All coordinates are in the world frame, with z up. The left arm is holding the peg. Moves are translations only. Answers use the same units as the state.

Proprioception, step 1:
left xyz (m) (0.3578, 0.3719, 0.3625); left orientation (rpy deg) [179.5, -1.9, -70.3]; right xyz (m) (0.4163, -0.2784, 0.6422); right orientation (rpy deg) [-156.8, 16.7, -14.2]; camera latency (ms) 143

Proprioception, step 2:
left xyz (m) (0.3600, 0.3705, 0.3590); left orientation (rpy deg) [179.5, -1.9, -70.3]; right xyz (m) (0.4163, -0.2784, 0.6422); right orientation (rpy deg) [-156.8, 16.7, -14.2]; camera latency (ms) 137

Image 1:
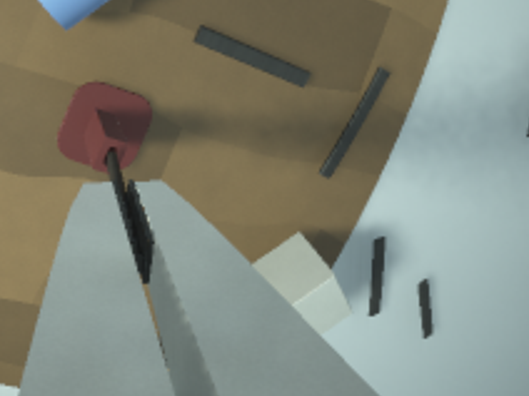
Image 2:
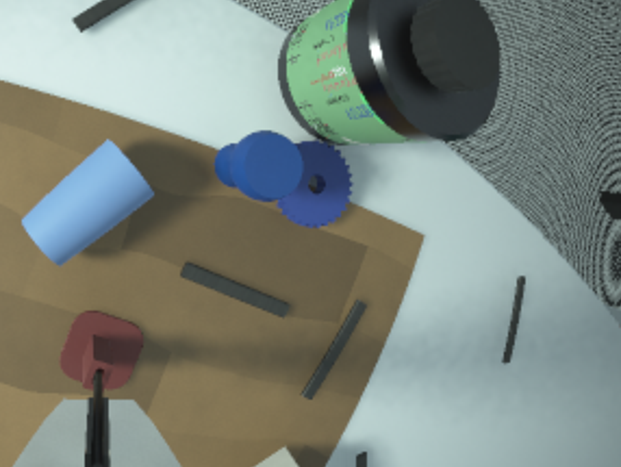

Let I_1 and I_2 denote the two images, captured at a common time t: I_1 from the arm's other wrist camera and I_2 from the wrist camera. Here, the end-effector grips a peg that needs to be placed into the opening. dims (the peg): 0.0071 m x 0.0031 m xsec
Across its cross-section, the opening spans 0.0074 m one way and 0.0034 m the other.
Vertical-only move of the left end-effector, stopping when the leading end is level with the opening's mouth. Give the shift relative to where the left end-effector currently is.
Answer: (0.0000, 0.0000, -0.0033)
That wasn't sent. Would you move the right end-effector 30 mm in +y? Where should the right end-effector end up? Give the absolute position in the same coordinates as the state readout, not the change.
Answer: (0.4163, -0.2484, 0.6422)
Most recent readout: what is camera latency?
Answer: 137 ms
